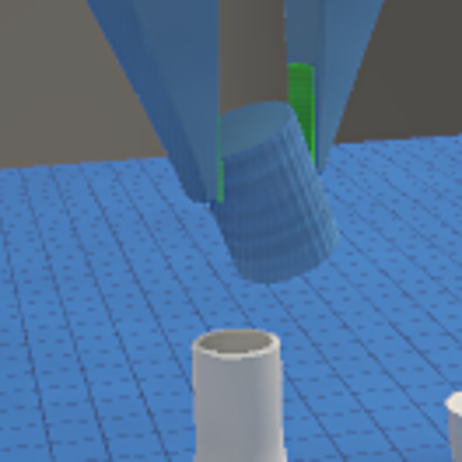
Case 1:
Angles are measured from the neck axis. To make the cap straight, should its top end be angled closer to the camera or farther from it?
It should be angled farther from the camera.
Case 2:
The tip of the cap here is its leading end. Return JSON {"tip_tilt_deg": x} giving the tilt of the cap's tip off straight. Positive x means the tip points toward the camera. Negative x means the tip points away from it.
{"tip_tilt_deg": -12}
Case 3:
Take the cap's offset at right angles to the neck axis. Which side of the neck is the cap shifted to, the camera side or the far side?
The far side, 13.6 mm.
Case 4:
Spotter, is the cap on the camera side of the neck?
No
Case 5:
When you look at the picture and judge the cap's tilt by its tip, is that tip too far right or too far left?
The tip is too far right.
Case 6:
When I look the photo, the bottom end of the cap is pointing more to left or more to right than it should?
right
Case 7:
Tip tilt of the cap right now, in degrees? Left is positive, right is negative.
-18°
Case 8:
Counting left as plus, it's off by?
-9.5 mm
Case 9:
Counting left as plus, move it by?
9.5 mm
